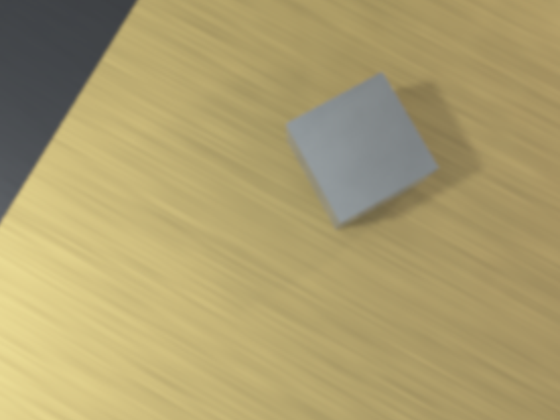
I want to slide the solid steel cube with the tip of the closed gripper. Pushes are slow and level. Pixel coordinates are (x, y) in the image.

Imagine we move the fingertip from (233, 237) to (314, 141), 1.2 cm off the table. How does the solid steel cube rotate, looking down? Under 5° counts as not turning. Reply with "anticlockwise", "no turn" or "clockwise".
clockwise
